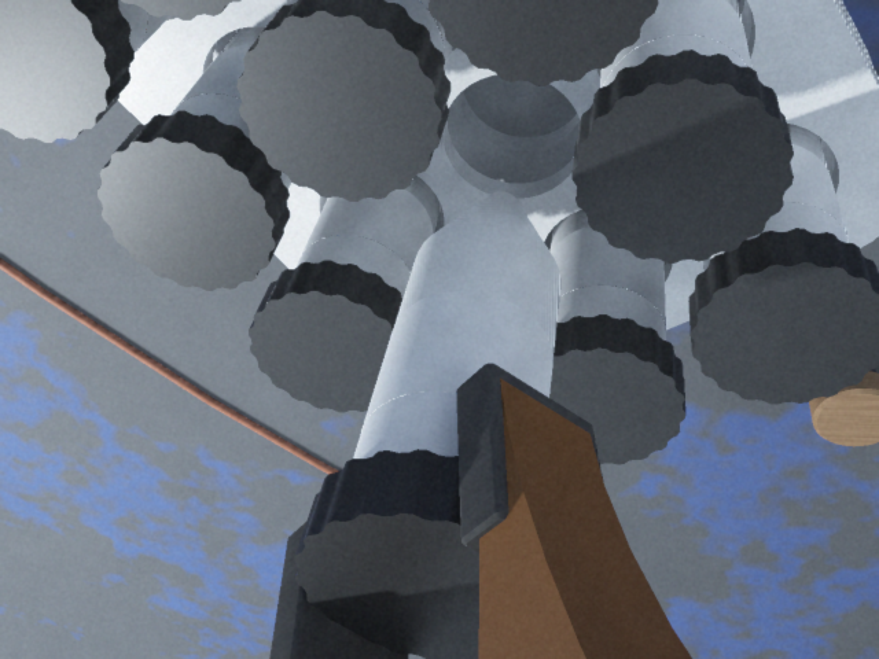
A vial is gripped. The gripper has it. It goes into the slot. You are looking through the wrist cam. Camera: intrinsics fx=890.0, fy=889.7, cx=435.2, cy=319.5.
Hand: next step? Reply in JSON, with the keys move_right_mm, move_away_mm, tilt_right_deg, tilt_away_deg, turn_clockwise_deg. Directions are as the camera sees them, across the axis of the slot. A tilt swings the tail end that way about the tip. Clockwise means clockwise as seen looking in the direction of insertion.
{"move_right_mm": -0.8, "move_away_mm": -1.1, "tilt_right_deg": 0, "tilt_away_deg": 0, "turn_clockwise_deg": 0}
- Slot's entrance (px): x=511, y=139
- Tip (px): x=502, y=205
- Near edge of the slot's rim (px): x=525, y=75
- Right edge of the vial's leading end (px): x=518, y=208
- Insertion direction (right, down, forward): [0.17, -0.65, 0.74]
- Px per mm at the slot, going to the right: 4.9
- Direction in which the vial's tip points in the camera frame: [0.17, -0.66, 0.74]
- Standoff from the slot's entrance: 22.3 mm
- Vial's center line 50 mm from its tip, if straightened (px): x=461, y=399
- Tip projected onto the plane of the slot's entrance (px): x=514, y=144
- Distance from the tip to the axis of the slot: 1.3 mm
